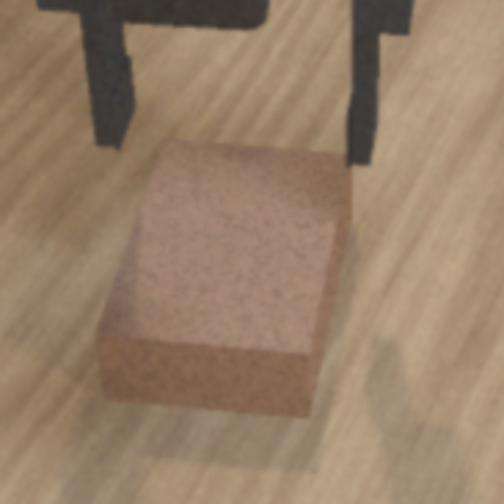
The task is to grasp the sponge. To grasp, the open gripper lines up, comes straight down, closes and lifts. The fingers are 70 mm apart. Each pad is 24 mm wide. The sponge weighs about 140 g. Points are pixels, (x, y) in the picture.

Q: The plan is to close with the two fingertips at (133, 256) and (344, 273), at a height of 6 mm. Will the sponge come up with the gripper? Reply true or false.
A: true
